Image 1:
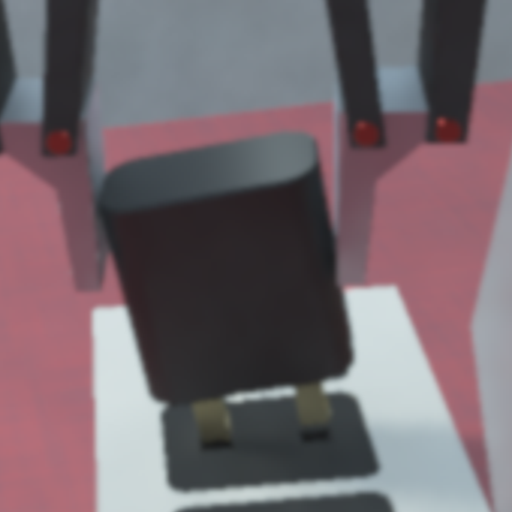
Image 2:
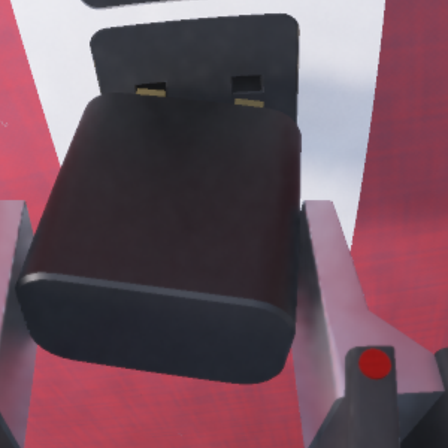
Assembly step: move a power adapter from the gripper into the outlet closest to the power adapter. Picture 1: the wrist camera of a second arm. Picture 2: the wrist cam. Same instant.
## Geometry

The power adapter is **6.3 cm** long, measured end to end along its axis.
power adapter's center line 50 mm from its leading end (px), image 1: (219,224)
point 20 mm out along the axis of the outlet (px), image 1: (263,360)

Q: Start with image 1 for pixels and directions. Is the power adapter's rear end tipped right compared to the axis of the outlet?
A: no

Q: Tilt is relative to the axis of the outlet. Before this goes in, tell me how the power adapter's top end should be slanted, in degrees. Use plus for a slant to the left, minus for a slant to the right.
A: -9°
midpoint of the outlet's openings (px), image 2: (199,88)
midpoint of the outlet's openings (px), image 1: (266,439)

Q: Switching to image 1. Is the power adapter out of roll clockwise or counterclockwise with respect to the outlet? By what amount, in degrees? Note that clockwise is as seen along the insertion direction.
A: clockwise, 7°

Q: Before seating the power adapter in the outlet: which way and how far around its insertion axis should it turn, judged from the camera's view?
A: counterclockwise 7°
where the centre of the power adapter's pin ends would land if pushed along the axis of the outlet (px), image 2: (199,91)
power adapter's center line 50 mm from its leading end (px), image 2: (164,275)
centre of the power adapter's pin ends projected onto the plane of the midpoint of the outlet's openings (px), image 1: (266,441)
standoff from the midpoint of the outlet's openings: 3 mm
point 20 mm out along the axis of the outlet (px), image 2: (203,143)

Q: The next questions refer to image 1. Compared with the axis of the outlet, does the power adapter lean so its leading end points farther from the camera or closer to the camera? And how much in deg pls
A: farther, 1°
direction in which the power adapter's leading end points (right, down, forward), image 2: [0.16, -0.80, 0.58]
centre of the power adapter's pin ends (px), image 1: (266,428)
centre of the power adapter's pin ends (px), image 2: (200,100)

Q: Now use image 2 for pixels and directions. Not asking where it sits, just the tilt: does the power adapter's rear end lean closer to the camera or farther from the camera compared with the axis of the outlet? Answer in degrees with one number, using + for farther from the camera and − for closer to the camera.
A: 0
